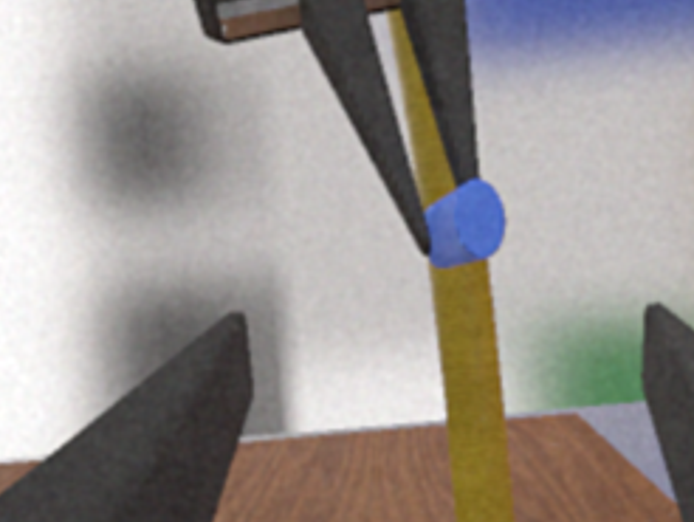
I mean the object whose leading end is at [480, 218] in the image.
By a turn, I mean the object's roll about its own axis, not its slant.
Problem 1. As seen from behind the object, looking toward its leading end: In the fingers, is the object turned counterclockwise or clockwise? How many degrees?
9 degrees counterclockwise
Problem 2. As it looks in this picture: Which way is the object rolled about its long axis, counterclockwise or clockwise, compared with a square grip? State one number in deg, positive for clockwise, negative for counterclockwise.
9
